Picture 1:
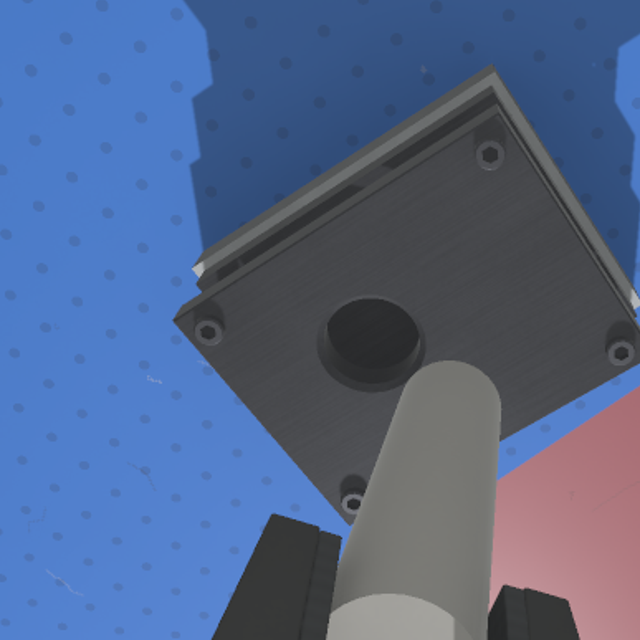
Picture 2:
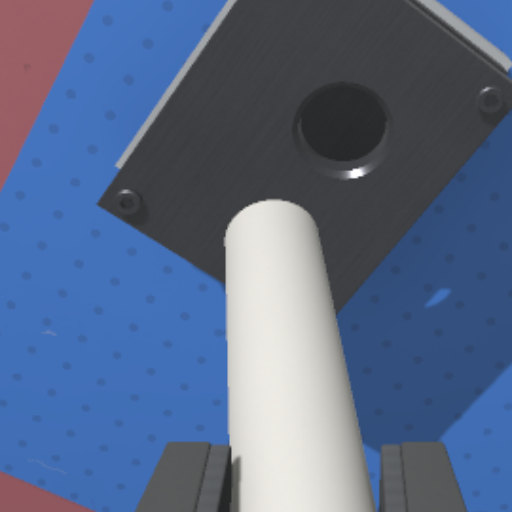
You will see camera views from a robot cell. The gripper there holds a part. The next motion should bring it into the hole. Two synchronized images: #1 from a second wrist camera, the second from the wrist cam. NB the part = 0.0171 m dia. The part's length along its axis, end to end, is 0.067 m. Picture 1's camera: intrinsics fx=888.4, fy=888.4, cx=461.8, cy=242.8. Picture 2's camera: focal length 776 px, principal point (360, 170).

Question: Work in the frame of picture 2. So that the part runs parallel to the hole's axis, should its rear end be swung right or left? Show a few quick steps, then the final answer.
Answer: Tip at (272, 239)
50 mm back along its center line: (296, 455)
If it were straight, that would be at (237, 419)
The difference has a component of 62.0 px right
At about 7.95 px/mm, that's 62.0 / 7.95 = 7.8 mm
Its rear end leans asin(7.8 / 50) = 9° that way, so its tip points left
Answer: Left

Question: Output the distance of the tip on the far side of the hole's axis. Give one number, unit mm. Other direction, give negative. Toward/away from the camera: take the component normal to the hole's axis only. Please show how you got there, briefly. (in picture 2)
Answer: Picture 2: tip at (272, 239), hole at (343, 131)
Picture 1: tip at (450, 409), hole at (371, 344)
Let g be the gap along the axis, d the offset away from picture 2's camera, and s the offset to the right in picture 2
s ≈ -11.9 mm
In picture 2 it looks 19.9 mm out along the axis: 0.31 g + 0.94 d + 0.11 s = 19.9
In picture 1 it looks 8.7 mm out along the axis: 0.47 g - 0.85 d - 0.25 s = 8.7
Solving: g = 33.2 mm, d = 11.6 mm
Answer: 11.6

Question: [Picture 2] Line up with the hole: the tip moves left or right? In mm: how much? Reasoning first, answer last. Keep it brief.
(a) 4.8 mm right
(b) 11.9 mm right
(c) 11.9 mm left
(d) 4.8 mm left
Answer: Tip at (272, 239), hole at (343, 131)
Gap along the axis ≈ 32.7 mm
Pushed straight in, it lands at (284, 174)
Its miss has a component of 54.1 px left
Scale that way ≈ 4.53 px/mm
Offset = 54.1 / 4.53 = 11.9 mm
Answer: b

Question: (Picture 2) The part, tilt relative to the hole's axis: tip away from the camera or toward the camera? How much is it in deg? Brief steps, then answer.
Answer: If it were straight, the part would be seen about 27° from end-on
It's seen about 34° from end-on
Its rear end leans 34 - 27 = 7° away from the camera, so its tip points toward the camera
Answer: Toward, 7°
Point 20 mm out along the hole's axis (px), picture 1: (363, 396)
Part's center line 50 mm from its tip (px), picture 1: (414, 576)
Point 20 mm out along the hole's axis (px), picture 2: (343, 163)
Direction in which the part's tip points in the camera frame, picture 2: [-0.16, -0.48, 0.86]
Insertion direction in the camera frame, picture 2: [-0.02, -0.36, 0.93]
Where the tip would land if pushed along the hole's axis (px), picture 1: (449, 322)
